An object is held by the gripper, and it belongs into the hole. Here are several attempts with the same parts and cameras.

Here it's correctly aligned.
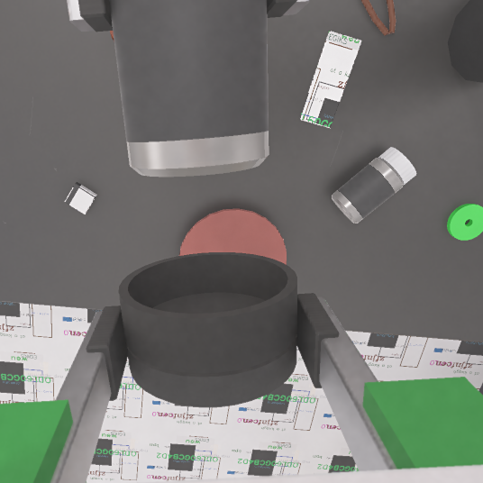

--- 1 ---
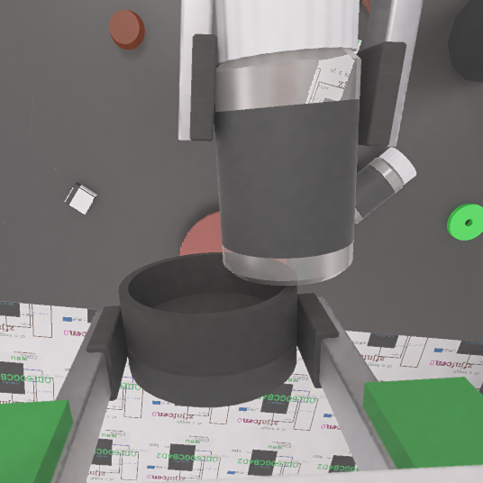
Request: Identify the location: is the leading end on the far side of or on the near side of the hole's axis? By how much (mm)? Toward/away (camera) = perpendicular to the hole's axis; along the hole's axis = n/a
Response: 4.2 mm to the far side
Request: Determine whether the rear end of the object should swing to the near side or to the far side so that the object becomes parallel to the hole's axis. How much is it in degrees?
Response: 0 degrees
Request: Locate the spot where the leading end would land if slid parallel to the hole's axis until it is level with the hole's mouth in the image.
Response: (285, 270)

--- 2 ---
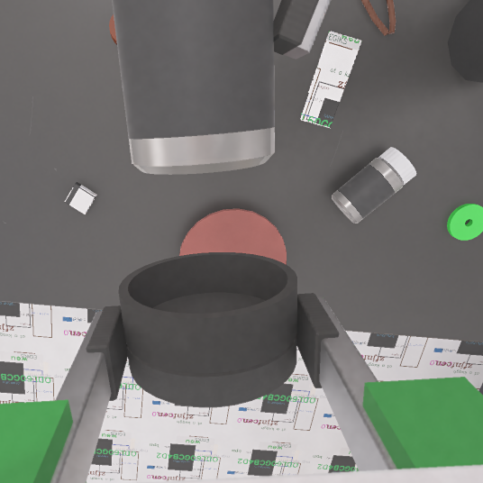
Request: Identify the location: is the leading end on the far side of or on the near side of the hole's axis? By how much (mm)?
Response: 2.6 mm to the near side
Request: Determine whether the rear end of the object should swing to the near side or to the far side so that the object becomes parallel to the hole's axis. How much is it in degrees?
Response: 0 degrees
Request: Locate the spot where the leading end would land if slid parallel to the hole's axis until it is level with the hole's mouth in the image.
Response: (210, 282)

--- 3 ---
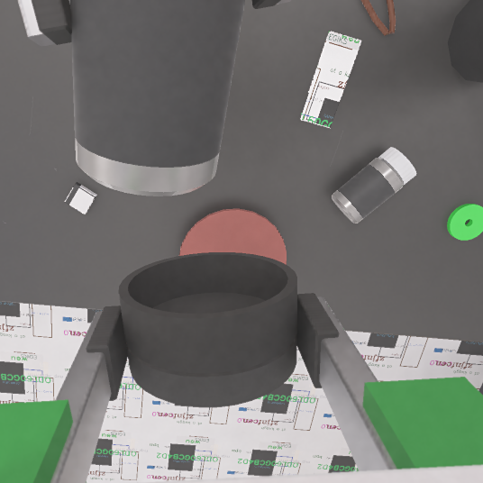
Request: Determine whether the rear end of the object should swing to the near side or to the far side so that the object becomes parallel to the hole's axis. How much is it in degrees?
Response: 17 degrees to the far side
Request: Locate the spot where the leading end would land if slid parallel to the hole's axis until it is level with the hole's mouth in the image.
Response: (159, 282)

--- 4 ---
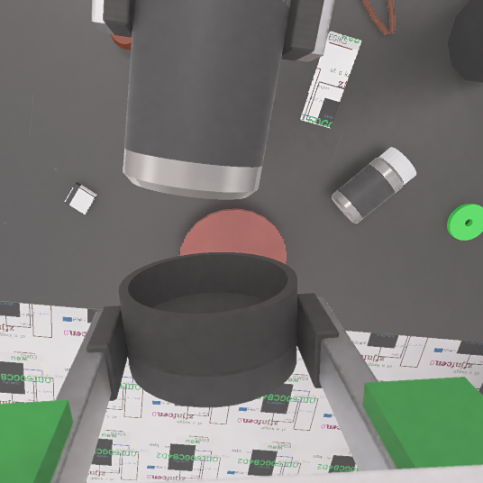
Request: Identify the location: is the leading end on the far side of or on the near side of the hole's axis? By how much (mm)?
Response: 0.7 mm to the far side
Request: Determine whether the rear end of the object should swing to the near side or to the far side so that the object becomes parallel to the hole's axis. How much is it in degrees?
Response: 0 degrees
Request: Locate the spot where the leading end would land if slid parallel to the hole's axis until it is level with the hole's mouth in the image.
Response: (197, 278)

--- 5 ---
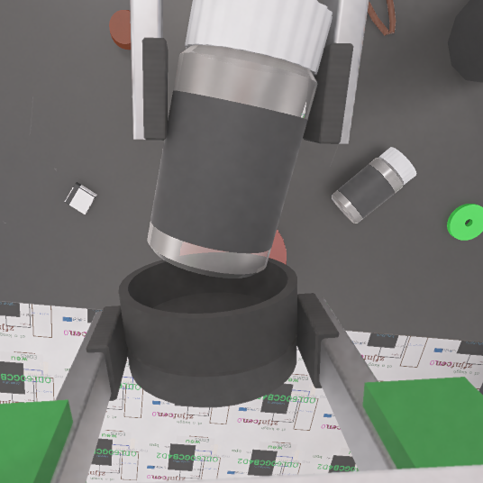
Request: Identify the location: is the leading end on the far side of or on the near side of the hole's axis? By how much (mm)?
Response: 6.6 mm to the far side
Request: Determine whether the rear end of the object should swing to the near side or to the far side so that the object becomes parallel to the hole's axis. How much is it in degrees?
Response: 1 degree to the far side
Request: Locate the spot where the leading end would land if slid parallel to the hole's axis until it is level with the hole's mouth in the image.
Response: (206, 270)

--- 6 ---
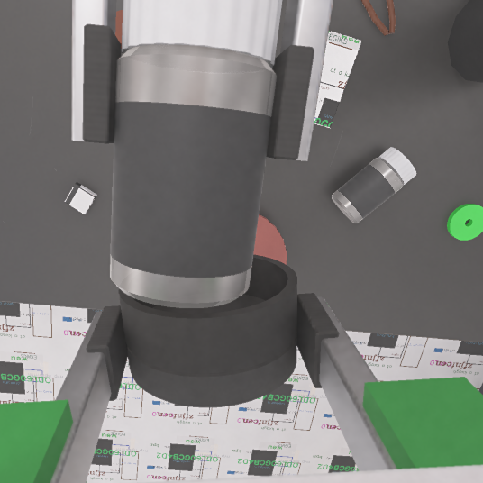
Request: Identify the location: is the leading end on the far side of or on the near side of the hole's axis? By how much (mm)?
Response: 9.6 mm to the near side
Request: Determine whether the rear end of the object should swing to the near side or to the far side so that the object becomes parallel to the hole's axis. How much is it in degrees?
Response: 3 degrees to the near side
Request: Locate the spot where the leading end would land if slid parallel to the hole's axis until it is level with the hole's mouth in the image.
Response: (180, 295)

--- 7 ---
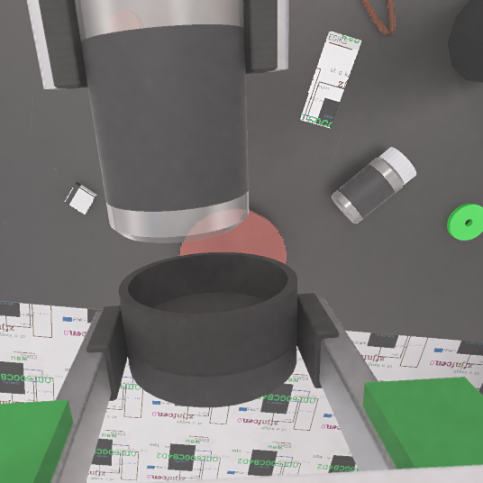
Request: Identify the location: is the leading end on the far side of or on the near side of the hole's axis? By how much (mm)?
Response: 4.5 mm to the near side
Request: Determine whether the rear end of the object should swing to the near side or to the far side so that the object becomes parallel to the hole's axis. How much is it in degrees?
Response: 3 degrees to the far side
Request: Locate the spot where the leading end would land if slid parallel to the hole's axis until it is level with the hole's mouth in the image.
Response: (185, 286)
